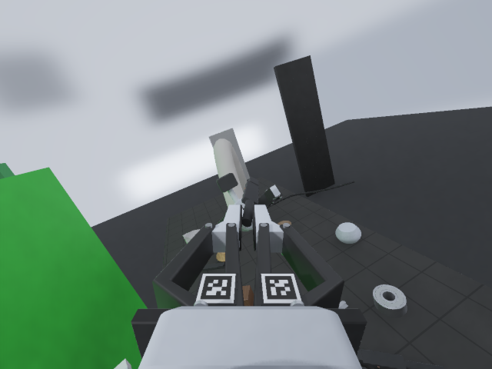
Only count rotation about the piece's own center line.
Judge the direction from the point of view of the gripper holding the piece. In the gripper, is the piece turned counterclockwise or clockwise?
Clockwise

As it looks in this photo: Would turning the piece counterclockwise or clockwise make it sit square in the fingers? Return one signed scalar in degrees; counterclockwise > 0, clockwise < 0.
+28

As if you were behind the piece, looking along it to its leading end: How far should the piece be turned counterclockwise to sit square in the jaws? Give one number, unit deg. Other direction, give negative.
+28

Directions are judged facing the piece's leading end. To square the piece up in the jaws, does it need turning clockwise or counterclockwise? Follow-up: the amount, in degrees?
Clockwise, 28 deg
